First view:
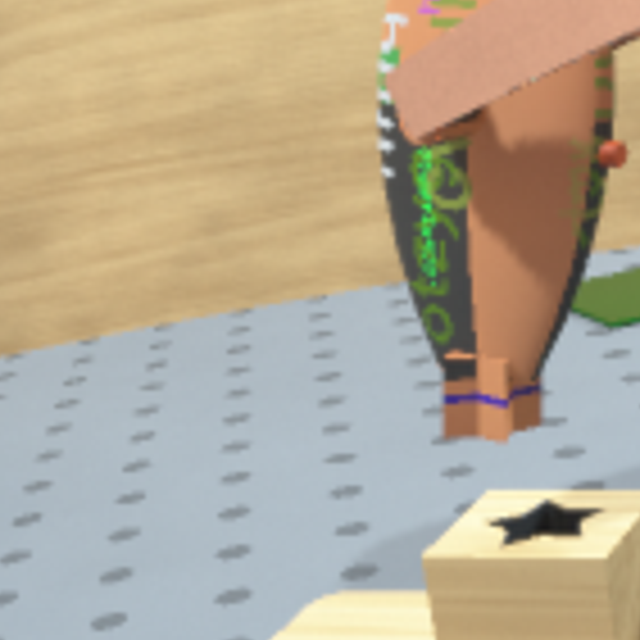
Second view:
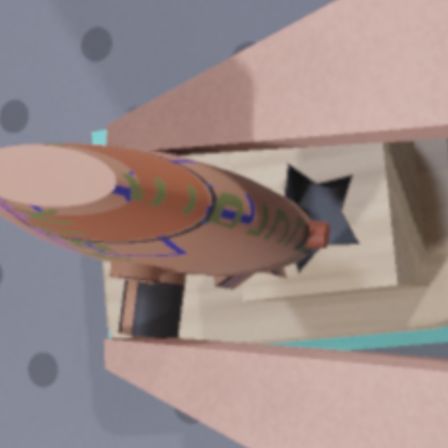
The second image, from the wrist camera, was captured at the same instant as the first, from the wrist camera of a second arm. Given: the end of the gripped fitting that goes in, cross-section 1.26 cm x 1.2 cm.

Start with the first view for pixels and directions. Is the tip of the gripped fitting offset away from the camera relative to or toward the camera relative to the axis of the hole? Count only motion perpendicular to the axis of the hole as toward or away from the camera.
Toward

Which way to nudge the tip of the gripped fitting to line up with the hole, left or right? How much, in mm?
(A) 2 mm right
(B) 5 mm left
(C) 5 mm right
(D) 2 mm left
C

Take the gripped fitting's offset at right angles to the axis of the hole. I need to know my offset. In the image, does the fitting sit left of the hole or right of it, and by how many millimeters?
Left of it, 5 mm

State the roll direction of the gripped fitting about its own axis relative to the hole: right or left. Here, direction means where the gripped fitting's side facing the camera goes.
Left

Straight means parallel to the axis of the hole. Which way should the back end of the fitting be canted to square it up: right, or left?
It should be canted left.
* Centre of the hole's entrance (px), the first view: (543, 522)
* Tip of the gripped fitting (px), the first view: (487, 428)
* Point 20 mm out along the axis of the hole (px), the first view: (524, 367)
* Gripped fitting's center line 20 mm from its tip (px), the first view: (488, 265)
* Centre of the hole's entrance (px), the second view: (310, 215)
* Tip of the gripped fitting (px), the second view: (254, 246)
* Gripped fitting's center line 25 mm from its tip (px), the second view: (201, 228)
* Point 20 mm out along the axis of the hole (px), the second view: (260, 205)
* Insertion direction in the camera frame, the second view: [0.44, 0.05, 0.90]
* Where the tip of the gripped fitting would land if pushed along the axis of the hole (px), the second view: (288, 250)
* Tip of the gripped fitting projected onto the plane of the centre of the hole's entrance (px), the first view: (501, 536)

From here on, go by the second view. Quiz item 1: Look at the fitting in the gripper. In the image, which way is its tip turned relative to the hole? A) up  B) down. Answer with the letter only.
B

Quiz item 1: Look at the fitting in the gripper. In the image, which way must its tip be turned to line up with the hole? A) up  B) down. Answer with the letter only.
A
